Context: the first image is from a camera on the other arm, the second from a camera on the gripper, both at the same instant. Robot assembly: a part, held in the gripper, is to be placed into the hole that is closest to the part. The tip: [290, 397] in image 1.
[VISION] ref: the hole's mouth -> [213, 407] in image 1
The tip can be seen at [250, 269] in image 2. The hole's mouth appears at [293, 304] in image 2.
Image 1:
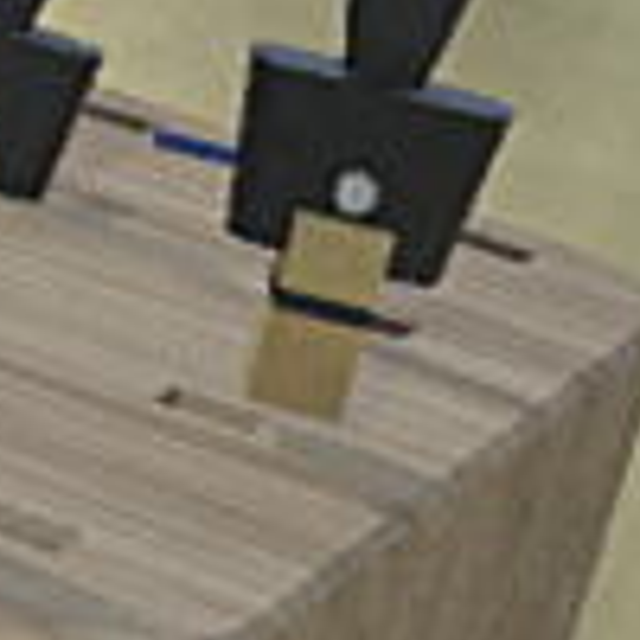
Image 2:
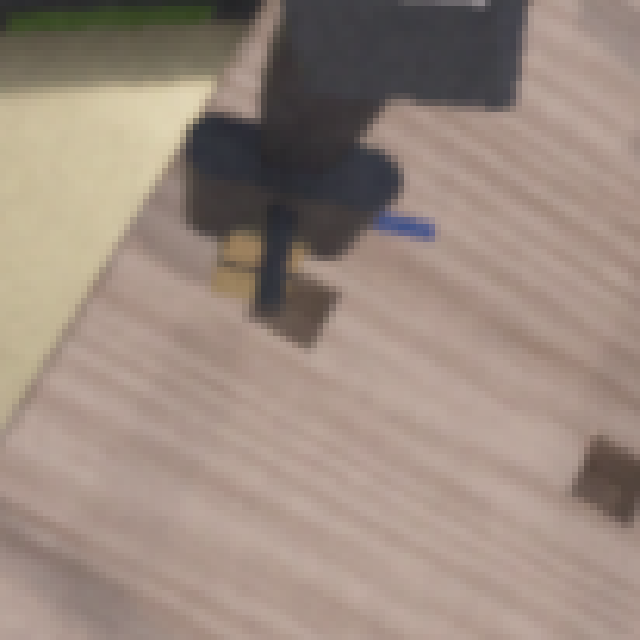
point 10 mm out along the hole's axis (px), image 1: [256, 259]
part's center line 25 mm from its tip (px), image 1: [399, 22]
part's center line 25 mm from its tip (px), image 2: [303, 139]
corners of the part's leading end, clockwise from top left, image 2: [220, 230], [290, 244], [280, 308], [209, 294]
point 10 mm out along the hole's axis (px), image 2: [312, 265]
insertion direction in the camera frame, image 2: [-0.29, 0.29, 0.91]
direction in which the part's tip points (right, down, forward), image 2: [-0.31, 0.33, 0.89]
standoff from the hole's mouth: 2.3 mm
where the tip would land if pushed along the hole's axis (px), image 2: [246, 278]
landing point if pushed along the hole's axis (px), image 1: [280, 431]

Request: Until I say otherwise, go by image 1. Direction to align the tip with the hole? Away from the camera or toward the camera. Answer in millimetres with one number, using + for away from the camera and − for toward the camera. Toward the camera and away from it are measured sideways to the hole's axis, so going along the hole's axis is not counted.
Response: 1.0

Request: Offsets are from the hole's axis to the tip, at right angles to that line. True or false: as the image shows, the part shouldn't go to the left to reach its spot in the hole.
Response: False

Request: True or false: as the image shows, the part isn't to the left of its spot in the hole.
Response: True

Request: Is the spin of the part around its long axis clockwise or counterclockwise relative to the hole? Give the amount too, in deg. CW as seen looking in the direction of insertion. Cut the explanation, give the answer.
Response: counterclockwise, 19°

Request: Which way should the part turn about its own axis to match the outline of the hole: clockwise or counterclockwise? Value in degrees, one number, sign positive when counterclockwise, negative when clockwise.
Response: -19

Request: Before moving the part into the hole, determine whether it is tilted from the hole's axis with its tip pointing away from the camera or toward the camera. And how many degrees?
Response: away, 3°

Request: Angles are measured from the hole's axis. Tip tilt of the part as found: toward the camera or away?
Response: As found, the tip is tilted 3° away from the camera.
